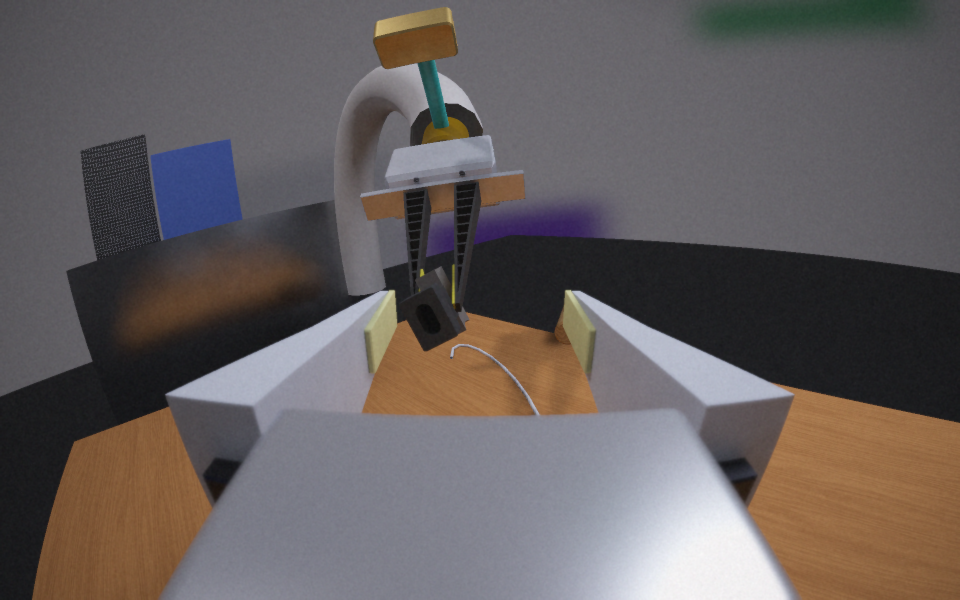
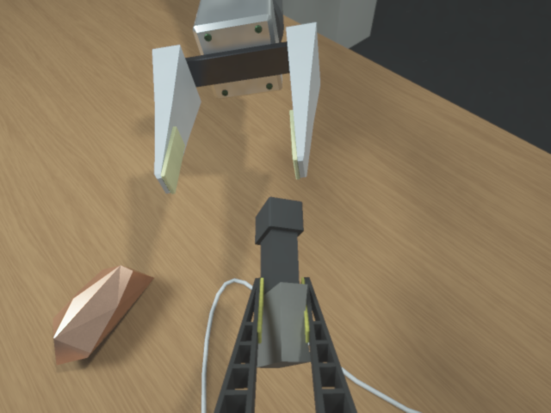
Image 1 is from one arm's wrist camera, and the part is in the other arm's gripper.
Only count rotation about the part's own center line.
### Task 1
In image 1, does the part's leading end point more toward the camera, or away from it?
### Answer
Toward
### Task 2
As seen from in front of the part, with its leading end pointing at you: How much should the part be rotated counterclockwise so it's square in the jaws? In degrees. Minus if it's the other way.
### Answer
-20
